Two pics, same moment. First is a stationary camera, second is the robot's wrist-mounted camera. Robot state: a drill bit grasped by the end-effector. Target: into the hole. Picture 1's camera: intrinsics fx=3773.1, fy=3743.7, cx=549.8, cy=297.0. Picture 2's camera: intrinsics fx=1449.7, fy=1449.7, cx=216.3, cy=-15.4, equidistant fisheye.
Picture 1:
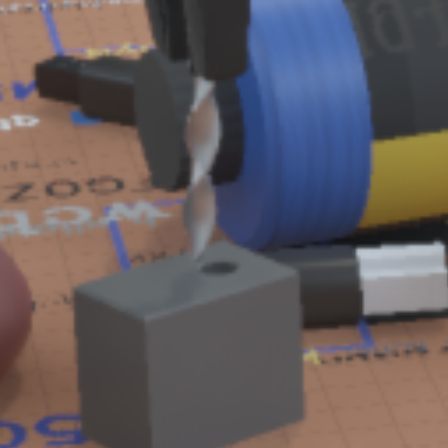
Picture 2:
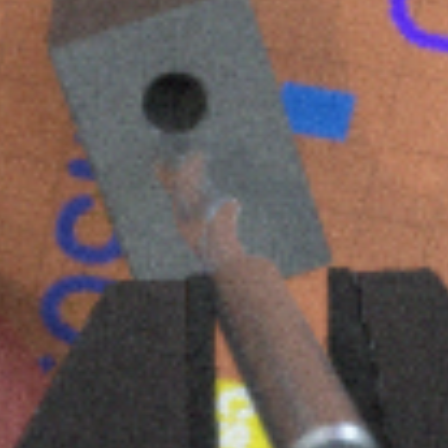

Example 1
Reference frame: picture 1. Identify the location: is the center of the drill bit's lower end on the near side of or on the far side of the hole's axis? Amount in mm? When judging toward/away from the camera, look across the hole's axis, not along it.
Near side, 1.2 mm
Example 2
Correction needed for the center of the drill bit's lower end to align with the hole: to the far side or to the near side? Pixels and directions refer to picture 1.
Far side
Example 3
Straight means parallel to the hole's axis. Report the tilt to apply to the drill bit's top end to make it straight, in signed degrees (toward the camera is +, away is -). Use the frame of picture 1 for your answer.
-4°
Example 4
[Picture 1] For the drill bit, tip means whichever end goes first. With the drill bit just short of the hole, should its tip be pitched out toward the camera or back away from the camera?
Out toward the camera
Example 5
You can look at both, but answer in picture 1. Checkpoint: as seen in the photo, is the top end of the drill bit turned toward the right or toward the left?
right
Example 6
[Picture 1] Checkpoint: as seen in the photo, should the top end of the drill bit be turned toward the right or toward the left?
left
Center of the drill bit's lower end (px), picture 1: [196, 254]
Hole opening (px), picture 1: [218, 267]
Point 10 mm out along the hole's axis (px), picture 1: [215, 208]
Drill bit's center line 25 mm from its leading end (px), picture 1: [203, 109]
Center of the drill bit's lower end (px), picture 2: [178, 150]
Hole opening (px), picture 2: [175, 104]
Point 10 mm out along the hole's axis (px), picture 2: [181, 144]
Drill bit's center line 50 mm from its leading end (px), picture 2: [300, 402]
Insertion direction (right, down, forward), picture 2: [-0.08, -0.26, 0.96]
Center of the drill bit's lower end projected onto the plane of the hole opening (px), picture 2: [176, 139]
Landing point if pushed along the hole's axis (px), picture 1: [197, 270]
